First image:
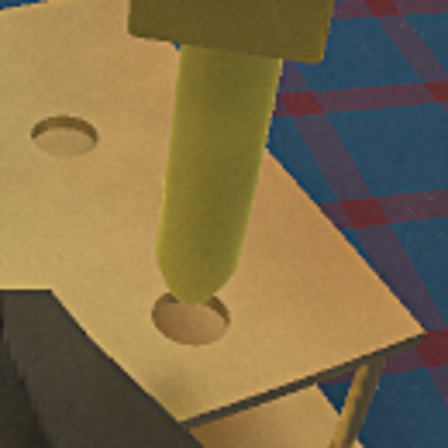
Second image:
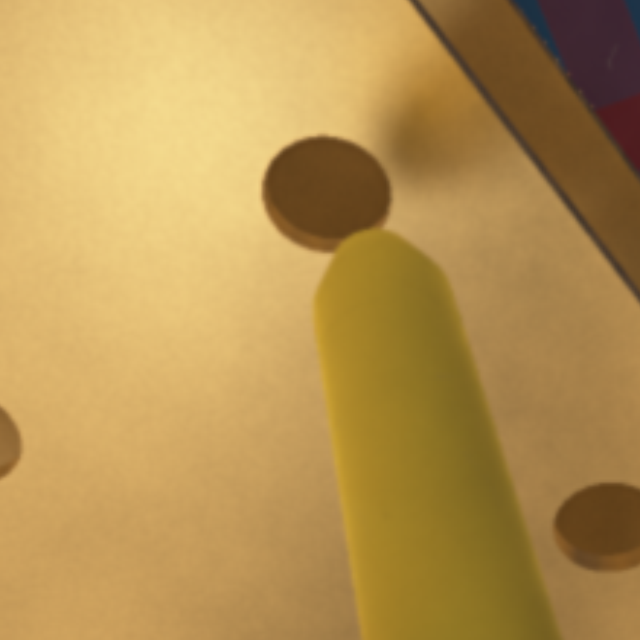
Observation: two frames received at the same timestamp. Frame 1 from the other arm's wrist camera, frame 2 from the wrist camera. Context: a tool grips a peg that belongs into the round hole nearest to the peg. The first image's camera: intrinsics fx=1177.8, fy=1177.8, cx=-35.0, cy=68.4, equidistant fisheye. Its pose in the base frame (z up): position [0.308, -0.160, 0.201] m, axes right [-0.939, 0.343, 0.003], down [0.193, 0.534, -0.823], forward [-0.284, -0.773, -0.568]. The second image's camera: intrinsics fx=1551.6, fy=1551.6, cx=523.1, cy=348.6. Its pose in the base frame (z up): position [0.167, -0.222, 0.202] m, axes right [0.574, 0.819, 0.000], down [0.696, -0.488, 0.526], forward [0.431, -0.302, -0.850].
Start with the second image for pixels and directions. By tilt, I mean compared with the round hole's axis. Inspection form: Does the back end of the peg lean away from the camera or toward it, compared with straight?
The back end leans 3° toward the camera.
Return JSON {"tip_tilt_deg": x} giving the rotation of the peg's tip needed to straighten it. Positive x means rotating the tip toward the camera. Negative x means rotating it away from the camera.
{"tip_tilt_deg": 3}
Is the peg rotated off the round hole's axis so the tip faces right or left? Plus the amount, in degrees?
11° left
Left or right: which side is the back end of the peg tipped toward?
Right
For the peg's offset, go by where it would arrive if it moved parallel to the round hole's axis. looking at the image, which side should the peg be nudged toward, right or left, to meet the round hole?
left
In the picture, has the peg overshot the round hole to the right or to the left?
It has overshot to the right.
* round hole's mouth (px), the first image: [191, 316]
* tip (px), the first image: [192, 282]
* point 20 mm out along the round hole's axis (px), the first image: [206, 236]
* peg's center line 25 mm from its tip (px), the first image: [208, 191]
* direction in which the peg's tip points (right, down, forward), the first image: [0.05, 0.70, 0.71]
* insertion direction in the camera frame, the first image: [0.00, 0.82, 0.57]
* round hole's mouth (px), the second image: [326, 195]
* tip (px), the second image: [374, 267]
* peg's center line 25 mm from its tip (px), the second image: [404, 397]
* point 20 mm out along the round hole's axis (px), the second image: [305, 282]
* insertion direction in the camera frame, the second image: [0.00, -0.53, 0.85]
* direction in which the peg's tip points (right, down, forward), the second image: [-0.19, -0.52, 0.84]
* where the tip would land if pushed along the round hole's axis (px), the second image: [385, 203]
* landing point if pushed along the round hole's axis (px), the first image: [181, 340]
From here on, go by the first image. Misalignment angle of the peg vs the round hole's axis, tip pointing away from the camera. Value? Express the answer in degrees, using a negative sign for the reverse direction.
11
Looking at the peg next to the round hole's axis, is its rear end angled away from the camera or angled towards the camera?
towards
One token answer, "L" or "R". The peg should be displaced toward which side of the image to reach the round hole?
R
